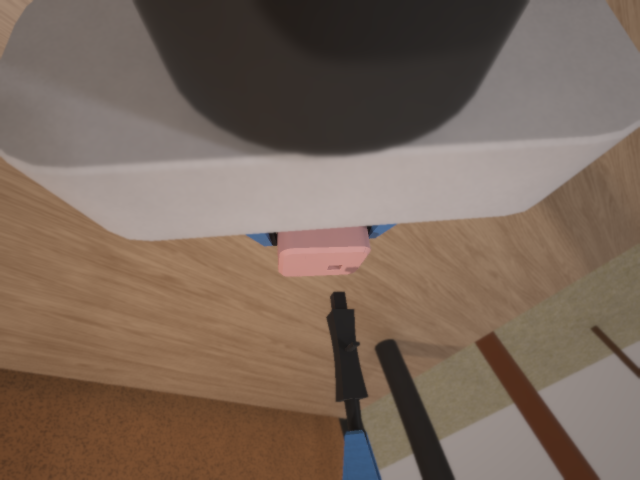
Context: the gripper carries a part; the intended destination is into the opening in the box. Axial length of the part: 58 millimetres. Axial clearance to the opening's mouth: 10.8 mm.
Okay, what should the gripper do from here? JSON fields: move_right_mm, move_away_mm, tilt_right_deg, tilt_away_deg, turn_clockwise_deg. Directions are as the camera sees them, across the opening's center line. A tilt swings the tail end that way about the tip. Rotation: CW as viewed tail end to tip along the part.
{"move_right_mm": 0.1, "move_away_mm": 2.3, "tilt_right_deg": -1, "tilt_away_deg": 6, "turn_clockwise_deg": -6}
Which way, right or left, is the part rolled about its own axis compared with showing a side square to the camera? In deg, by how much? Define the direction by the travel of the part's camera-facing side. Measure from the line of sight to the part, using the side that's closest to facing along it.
Unclear from this view: probably between 10.0 degrees right and 48.0 degrees right. A closer look or another angle would help.
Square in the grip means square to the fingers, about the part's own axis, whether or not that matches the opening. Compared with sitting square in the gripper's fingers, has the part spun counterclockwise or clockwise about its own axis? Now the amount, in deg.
Hard to tell from this view: somewhere between 48.0 degrees clockwise and 10.0 degrees clockwise. A closer look or another angle would help.
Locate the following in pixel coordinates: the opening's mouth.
(334, 267)
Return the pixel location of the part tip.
(337, 293)
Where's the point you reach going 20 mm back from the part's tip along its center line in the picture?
(345, 351)
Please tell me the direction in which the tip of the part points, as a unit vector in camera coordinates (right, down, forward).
[-0.10, -0.85, 0.51]
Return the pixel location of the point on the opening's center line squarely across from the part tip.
(337, 295)
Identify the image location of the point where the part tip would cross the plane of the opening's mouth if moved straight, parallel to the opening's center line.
(334, 265)
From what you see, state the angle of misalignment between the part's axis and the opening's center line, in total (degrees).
6.2 degrees
